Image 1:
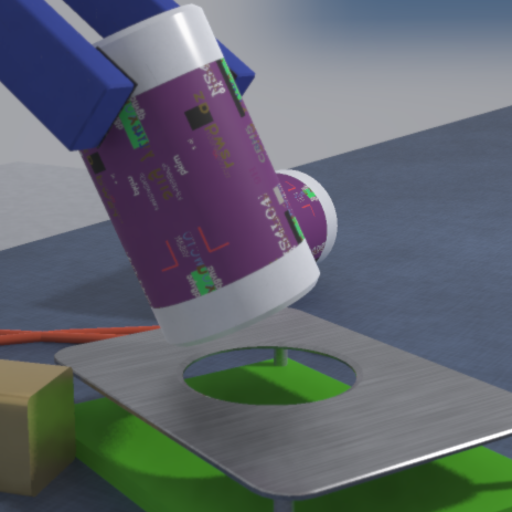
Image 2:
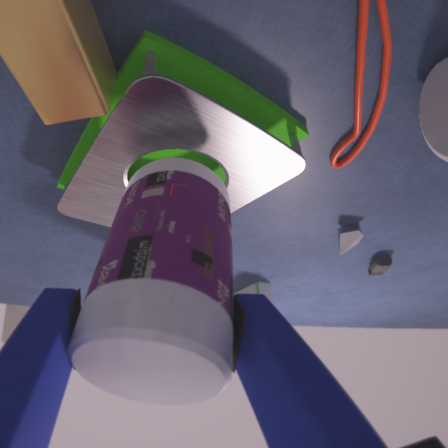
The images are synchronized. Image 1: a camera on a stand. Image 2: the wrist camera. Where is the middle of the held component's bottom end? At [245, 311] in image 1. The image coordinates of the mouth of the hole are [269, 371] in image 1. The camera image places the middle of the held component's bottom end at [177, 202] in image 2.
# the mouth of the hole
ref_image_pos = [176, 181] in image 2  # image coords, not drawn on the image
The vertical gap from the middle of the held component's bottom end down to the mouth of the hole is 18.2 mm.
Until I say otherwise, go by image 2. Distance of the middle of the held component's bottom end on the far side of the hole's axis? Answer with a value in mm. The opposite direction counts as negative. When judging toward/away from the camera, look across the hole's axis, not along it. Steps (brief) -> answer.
Image 2: leading end at [177, 202], hole at [176, 181]
Image 1: leading end at [245, 311], hole at [269, 371]
Let g be the gap along the axis, d the offset away from image 2's camera, and s the offset to the right in image 2
s ≈ 0.7 mm
In image 2 it looks 10.3 mm out along the axis: 0.82 g + 0.57 d = 10.3
In image 1 it looks -7.4 mm across the axis (right is positive): 0.93 d + 0.37 s = -7.4
Solving: g = 18.3 mm, d = -8.2 mm
Final answer: -8.2
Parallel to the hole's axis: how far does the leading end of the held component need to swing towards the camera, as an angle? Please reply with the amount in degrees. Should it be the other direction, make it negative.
24
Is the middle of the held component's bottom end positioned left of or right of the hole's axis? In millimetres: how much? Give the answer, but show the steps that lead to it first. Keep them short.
Leading end at [177, 202], hole at [176, 181]
Gap along the axis ≈ 18.2 mm
Pushed straight in, it lands at [177, 173]
Its miss has a component of 1.3 px right
Scale that way ≈ 1.86 px/mm
Offset = 1.3 / 1.86 = 0.7 mm
Final answer: 0.7 mm right
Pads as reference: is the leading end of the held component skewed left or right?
right
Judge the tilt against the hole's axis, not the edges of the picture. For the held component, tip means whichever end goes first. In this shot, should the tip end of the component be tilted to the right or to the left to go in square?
It should be tilted to the left.
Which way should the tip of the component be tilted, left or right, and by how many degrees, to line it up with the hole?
Left, 5 degrees
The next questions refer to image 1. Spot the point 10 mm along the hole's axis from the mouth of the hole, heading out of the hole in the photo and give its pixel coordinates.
[269, 340]
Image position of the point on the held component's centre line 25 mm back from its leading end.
[212, 238]
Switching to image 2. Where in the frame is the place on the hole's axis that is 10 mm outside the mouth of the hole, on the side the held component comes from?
[176, 197]
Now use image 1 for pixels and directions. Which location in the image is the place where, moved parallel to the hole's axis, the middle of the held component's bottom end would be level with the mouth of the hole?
[245, 366]
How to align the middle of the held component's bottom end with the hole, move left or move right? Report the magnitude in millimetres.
7.3 mm right
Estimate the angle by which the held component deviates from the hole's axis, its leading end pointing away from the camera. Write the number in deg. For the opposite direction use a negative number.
-5
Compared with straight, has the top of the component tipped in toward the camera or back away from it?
It has tipped 5 degrees back away from the camera.
